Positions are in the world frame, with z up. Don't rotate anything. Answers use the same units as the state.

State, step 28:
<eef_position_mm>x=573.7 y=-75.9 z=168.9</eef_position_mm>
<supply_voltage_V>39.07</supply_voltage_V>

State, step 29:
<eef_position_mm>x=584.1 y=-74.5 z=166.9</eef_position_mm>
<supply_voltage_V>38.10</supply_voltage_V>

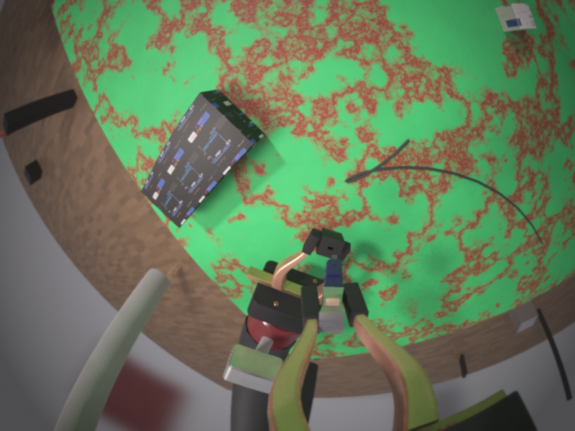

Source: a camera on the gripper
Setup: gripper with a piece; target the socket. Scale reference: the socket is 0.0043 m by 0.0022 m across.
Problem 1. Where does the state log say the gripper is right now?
x=584.1 y=-74.5 z=166.9
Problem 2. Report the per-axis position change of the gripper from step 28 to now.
x=10.4 y=1.4 z=-2.0
